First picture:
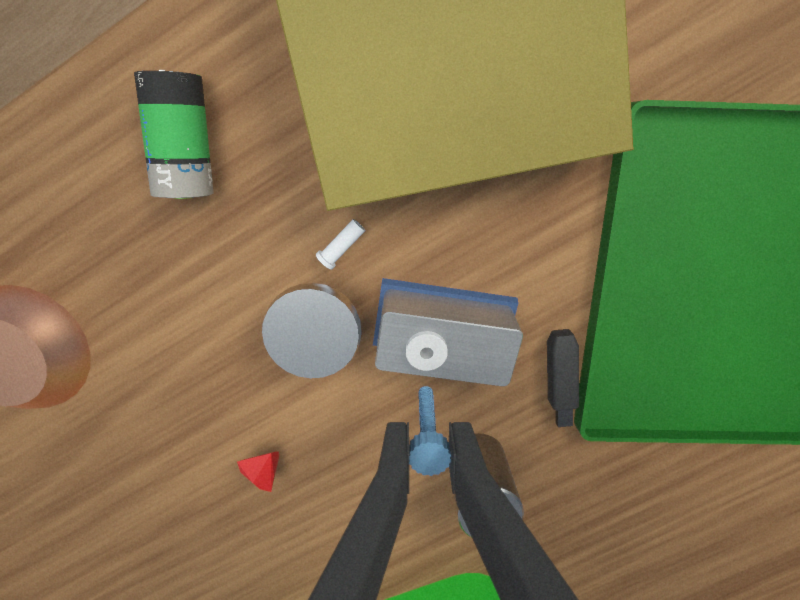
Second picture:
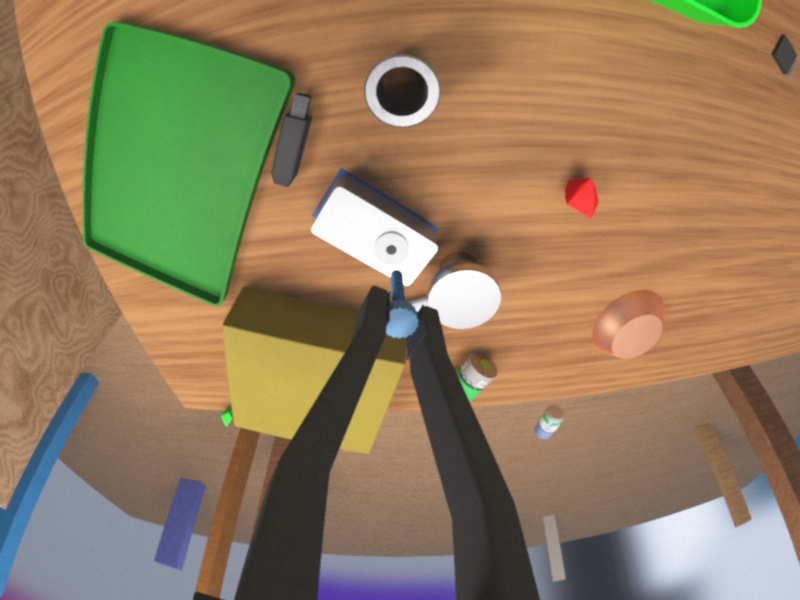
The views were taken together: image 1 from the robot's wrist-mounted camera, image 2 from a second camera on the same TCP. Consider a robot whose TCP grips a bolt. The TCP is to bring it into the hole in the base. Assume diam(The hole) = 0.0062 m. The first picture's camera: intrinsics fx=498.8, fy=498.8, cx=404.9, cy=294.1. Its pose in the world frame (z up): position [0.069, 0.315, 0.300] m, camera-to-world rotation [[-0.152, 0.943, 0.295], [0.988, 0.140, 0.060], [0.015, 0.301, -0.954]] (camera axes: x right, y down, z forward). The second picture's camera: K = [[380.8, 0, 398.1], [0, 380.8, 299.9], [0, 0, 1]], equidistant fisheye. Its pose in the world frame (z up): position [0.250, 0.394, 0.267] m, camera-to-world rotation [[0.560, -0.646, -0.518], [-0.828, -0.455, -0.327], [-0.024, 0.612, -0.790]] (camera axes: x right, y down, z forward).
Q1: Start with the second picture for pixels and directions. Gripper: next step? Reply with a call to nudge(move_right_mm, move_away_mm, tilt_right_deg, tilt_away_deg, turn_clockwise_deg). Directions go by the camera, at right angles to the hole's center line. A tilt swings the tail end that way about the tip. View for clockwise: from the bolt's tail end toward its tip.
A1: nudge(-1.9, 0.4, 0, 0, 0)
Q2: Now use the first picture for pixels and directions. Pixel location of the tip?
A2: [425, 391]
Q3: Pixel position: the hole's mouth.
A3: [426, 353]
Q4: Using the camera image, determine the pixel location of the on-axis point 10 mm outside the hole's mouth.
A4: [427, 364]
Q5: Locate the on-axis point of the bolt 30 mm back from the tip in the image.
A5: [428, 441]
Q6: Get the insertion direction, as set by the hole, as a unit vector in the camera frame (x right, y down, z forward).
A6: [0.00, -0.40, 0.92]
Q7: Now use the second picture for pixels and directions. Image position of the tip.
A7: [396, 274]
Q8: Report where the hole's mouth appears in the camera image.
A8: [391, 249]
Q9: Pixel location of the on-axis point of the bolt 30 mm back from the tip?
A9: [399, 310]
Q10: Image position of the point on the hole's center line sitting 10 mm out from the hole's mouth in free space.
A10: [391, 258]
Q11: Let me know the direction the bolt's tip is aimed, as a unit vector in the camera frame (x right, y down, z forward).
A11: [-0.04, -0.54, 0.84]
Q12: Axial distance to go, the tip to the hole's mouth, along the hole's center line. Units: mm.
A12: 28.8 mm
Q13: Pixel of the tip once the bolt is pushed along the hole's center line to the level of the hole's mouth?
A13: [394, 249]
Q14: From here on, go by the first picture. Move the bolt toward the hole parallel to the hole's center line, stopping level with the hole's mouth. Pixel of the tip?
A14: [423, 355]
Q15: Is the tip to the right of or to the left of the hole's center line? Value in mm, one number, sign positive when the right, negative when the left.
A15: -1.5
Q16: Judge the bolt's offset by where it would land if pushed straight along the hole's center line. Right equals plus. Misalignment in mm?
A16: -1.5 mm
